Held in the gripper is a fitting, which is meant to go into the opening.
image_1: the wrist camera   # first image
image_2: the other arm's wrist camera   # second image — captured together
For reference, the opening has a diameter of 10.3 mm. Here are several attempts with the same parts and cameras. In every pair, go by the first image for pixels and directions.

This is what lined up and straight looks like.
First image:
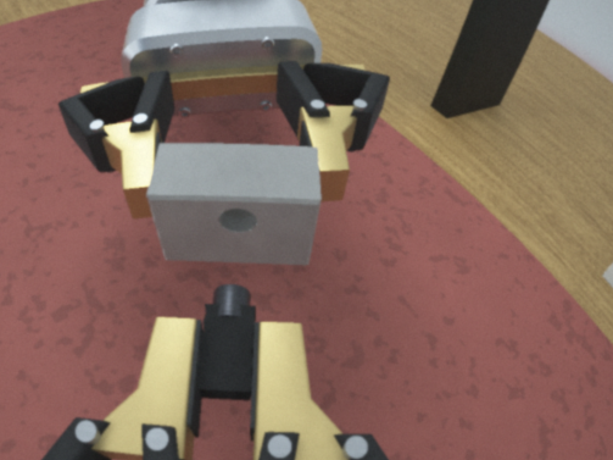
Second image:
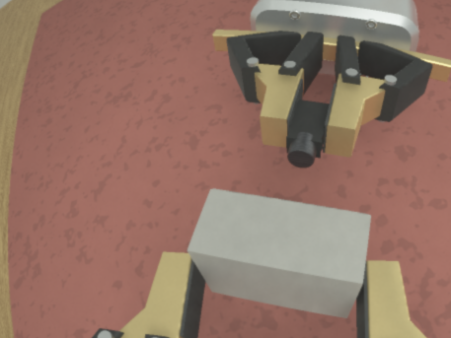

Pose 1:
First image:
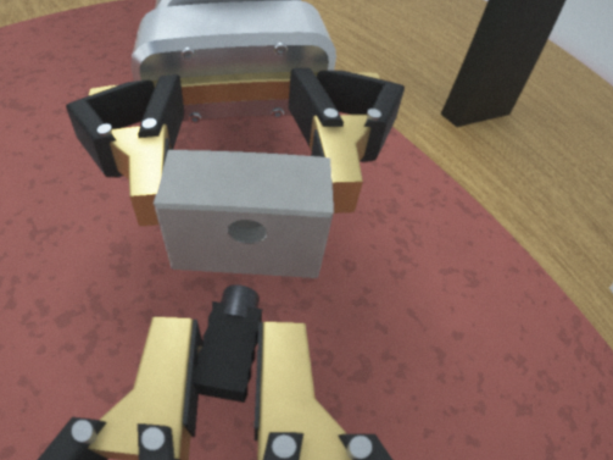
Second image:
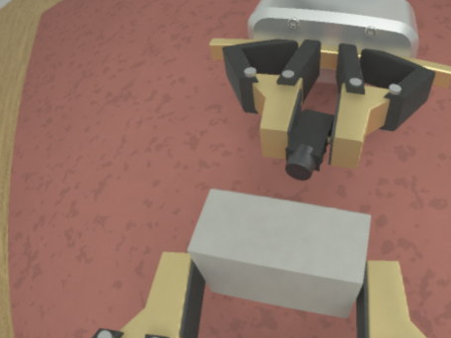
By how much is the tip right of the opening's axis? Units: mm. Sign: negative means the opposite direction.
0.1

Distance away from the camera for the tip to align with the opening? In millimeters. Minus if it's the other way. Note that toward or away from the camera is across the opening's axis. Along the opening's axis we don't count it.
-1.6
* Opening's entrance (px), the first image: (247, 232)

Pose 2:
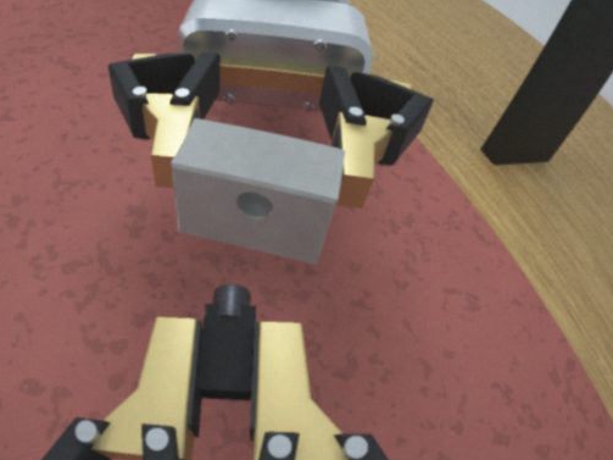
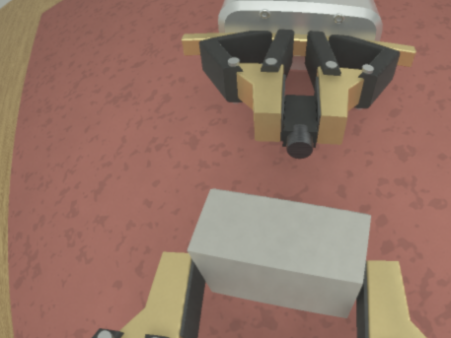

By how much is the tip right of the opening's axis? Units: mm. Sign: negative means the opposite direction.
1.5

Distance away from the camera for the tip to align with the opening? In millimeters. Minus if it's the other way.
-1.3
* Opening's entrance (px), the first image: (254, 205)
